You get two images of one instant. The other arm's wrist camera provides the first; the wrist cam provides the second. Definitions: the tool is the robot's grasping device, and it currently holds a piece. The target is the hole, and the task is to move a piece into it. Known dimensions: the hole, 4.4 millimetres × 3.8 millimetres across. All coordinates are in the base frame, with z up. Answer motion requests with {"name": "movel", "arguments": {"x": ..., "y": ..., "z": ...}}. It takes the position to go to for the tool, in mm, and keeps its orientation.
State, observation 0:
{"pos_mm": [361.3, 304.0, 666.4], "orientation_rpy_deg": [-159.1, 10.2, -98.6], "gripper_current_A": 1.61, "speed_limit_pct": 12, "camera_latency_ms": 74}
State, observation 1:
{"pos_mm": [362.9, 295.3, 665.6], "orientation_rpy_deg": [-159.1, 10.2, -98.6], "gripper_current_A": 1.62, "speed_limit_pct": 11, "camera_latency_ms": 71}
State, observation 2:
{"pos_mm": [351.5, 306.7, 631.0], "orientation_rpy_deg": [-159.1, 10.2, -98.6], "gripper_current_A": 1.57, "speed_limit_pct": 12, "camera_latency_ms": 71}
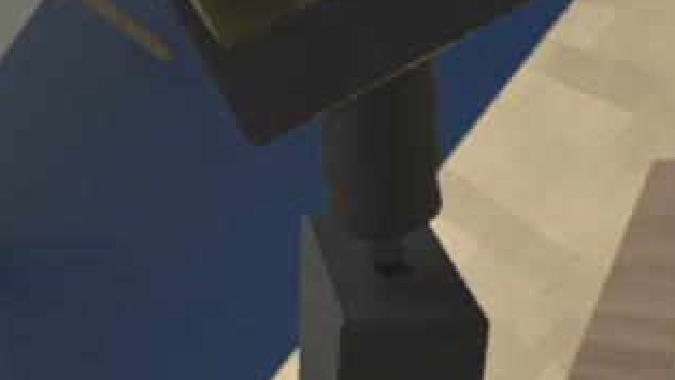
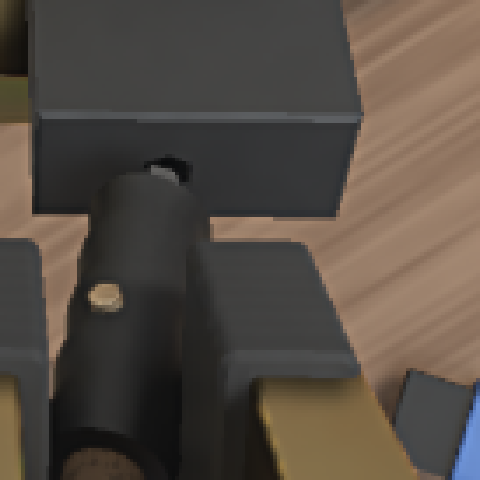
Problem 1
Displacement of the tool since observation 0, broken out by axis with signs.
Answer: [-9.8, 2.7, -35.4]
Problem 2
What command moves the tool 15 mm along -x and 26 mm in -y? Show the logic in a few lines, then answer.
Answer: Now at [351.5, 306.7, 631.0]
Move by [-15.0, -26.0, 0.0]
x: 351.5 - 15.0 = 336.5
y: 306.7 - 26.0 = 280.7
z: 631.0 + 0.0 = 631.0
Final answer: {"name": "movel", "arguments": {"x": 336.5, "y": 280.7, "z": 631.0}}
